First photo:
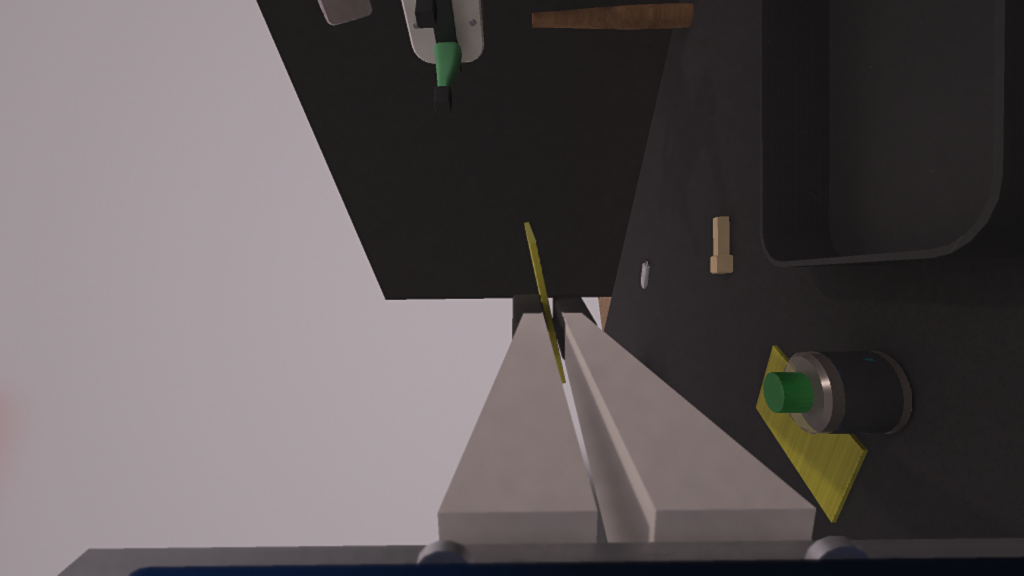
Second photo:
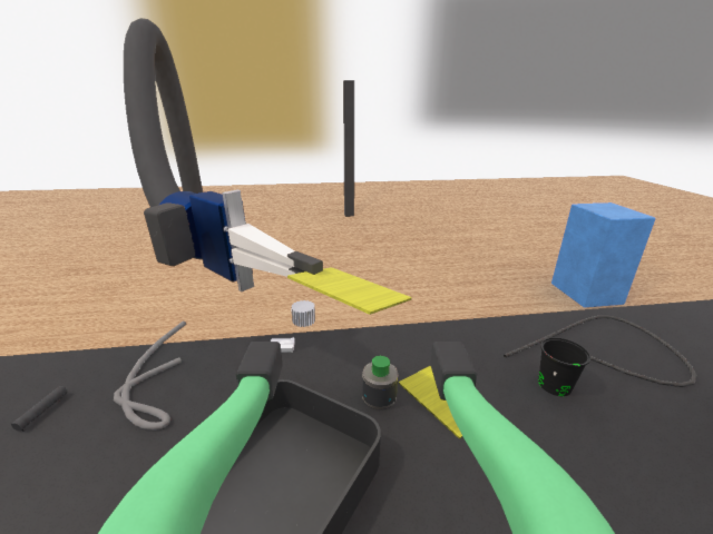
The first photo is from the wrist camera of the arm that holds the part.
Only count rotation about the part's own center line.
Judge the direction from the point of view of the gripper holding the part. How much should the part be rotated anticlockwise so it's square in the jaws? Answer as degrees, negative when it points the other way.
-11.8

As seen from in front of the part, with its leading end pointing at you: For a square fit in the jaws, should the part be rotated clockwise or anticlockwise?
Anticlockwise
